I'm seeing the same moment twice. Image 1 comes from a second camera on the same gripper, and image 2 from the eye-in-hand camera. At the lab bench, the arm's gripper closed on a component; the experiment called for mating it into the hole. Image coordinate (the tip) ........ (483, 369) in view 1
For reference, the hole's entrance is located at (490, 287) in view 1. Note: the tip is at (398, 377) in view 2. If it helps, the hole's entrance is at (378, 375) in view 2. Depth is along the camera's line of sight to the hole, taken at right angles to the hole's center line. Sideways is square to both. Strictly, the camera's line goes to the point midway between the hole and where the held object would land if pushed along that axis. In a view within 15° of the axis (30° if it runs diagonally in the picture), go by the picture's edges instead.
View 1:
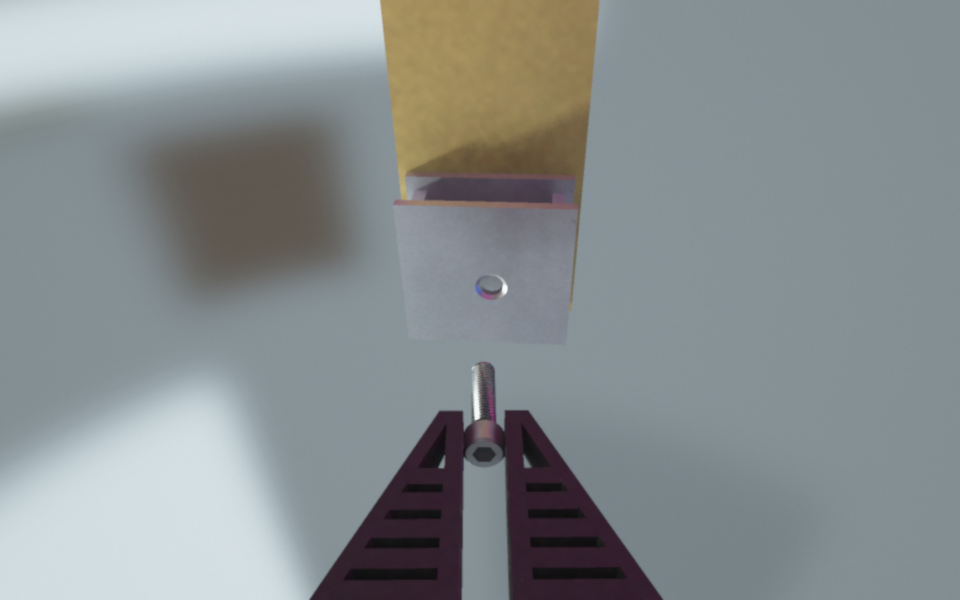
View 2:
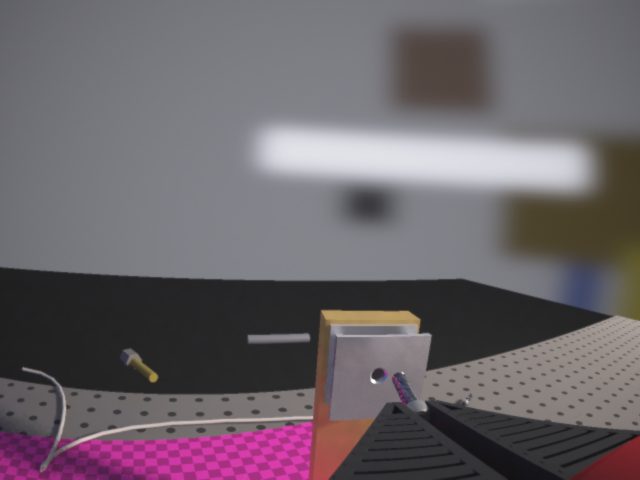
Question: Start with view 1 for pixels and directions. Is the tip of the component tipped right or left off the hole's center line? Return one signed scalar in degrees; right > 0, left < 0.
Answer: -4

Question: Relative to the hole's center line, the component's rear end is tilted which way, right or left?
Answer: right

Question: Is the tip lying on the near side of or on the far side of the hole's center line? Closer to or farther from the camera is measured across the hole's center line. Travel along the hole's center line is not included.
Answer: far side

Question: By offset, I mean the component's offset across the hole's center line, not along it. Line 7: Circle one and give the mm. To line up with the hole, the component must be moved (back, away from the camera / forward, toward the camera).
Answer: Forward, toward the camera, 8.4 mm

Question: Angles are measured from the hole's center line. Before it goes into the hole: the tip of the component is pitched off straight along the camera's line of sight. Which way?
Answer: Away from the lens

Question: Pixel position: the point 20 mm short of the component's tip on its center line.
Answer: (484, 436)

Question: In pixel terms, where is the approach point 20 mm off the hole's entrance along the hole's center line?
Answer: (484, 344)

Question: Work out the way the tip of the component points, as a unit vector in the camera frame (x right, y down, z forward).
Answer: [0.00, -0.53, 0.84]

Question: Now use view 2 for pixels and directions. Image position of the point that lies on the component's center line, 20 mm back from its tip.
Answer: (414, 411)

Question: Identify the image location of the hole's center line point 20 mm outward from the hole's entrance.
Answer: (395, 399)

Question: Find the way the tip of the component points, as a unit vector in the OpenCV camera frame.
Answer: [-0.04, -0.15, 0.99]

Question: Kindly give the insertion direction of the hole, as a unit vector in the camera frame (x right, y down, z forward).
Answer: [-0.14, -0.07, 0.99]

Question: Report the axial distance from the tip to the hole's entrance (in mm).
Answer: 18.8 mm

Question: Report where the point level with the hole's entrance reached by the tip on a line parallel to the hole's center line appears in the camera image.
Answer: (382, 357)

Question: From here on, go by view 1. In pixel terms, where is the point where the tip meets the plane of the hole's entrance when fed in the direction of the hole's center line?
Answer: (489, 315)

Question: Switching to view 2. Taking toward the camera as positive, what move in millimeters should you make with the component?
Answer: -6.3 mm
